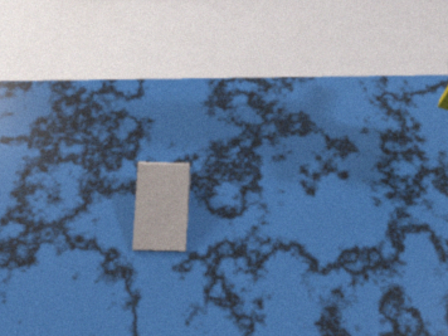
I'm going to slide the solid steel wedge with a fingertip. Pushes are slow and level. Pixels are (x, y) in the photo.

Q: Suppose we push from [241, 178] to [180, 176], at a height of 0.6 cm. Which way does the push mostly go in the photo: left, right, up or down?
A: left

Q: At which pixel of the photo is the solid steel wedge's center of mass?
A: [163, 198]

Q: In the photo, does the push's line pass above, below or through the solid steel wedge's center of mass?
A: Above it

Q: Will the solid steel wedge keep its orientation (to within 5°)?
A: No.
